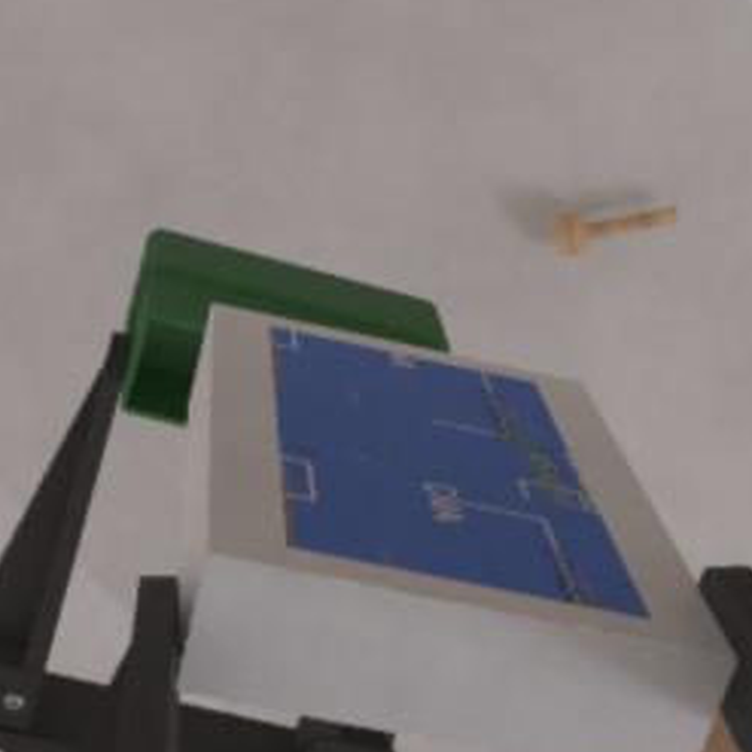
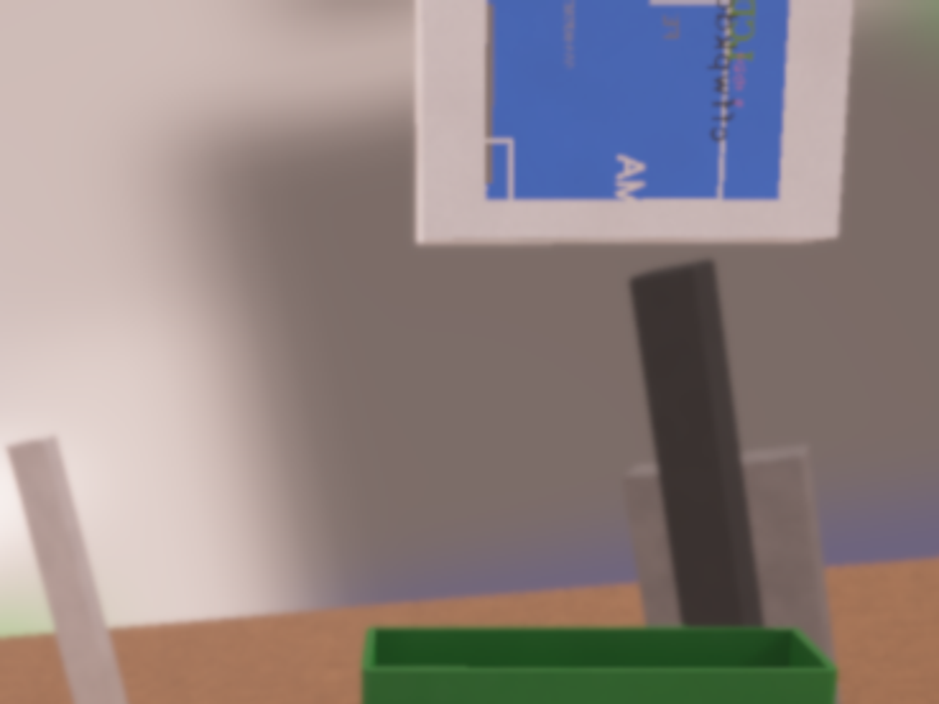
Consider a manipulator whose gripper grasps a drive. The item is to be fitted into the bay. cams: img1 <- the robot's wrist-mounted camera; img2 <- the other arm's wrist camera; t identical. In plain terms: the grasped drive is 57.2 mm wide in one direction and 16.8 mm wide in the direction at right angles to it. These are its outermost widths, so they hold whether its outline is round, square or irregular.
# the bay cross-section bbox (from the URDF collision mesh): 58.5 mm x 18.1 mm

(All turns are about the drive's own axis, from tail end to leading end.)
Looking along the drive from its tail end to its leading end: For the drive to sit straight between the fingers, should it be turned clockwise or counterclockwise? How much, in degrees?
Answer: 14° counterclockwise
